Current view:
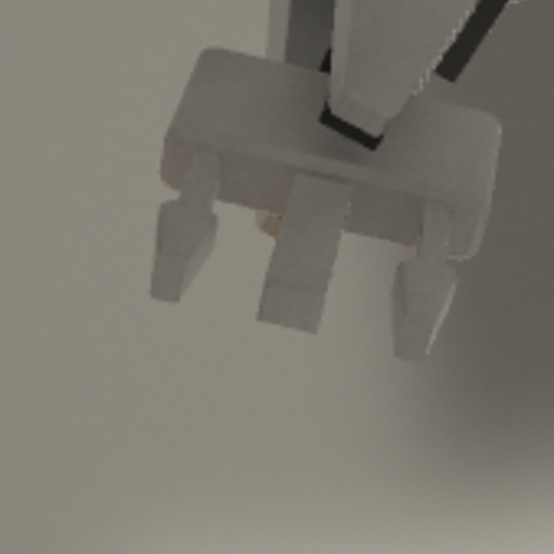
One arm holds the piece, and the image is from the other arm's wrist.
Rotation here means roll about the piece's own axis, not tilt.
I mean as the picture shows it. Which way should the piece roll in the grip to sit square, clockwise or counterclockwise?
Clockwise

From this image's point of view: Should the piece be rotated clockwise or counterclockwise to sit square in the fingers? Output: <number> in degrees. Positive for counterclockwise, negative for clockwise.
-15.9

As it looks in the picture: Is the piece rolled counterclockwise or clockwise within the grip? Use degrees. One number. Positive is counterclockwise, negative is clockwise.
15.9
